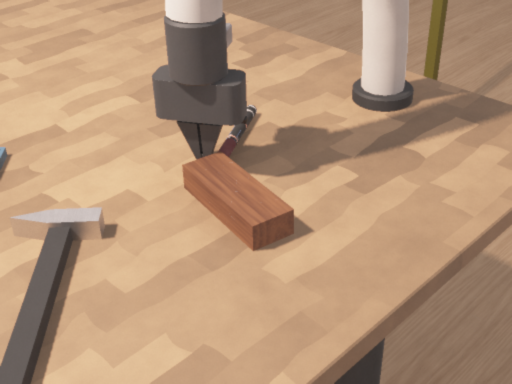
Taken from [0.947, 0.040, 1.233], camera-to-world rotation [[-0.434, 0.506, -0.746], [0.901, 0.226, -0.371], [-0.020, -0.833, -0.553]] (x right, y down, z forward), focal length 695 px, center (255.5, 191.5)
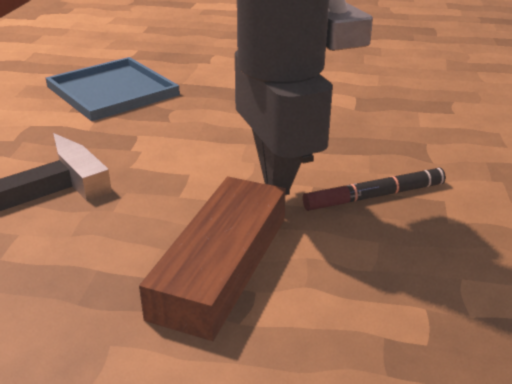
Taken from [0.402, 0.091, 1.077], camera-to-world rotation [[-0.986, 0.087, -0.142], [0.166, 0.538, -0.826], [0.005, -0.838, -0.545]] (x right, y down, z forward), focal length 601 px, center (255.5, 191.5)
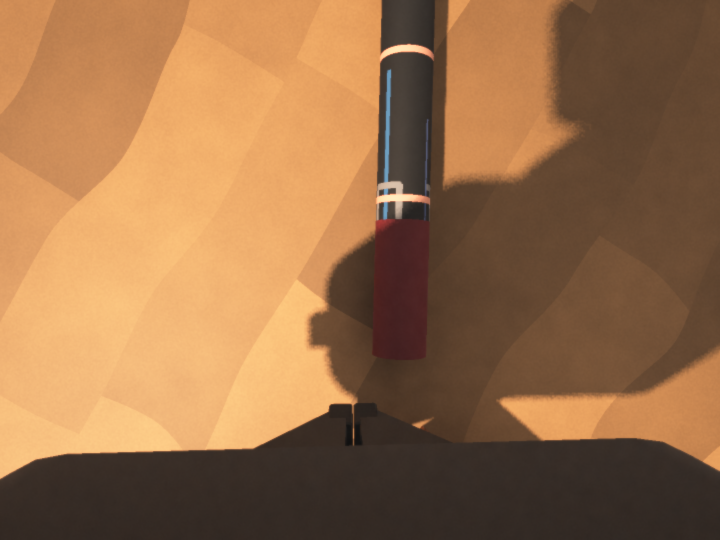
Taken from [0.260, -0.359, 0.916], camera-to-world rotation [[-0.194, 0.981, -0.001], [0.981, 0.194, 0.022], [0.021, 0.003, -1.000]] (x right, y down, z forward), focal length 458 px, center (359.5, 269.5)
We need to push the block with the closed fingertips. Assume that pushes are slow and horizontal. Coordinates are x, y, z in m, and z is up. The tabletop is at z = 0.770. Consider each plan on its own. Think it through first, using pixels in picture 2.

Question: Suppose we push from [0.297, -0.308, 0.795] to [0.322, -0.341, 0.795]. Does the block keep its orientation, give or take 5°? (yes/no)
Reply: Center of mass: [221, 248]
Path: [299, 207] to [263, 188]
Looking along the push, its line passes 0.076 m right of the center of mass.
Pushing on the right turns it counterclockwise.
Answer: no

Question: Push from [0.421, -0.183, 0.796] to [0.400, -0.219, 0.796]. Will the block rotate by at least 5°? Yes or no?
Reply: Center of mass: [221, 248]
Path: [150, 335] to [181, 292]
Looking along the push, its line passes 0.001 m left of the center of mass.
That leaves almost no lever to turn it.
Answer: No

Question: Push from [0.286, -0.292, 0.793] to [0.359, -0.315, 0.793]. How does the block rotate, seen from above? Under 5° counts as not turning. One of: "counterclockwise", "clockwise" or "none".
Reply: Center of mass: [221, 248]
Path: [316, 220] to [224, 211]
Looking along the push, its line passes 0.040 m right of the center of mass.
Pushing on the right turns it counterclockwise.
Answer: counterclockwise

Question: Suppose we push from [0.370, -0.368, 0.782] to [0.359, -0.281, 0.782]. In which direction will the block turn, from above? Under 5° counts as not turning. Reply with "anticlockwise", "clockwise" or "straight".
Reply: Center of mass: [221, 248]
Path: [205, 189] to [229, 247]
Looking along the push, its line passes 0.008 m left of the center of mass.
Pushing on the left turns it clockwise.
Answer: clockwise

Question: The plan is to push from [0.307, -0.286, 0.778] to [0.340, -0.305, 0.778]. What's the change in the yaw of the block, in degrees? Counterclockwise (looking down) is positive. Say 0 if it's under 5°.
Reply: Center of mass: [221, 248]
Path: [292, 241] to [248, 231]
Looking along the push, its line passes 0.039 m right of the center of mass.
Pushing on the right turns it counterclockwise.
Answer: 23
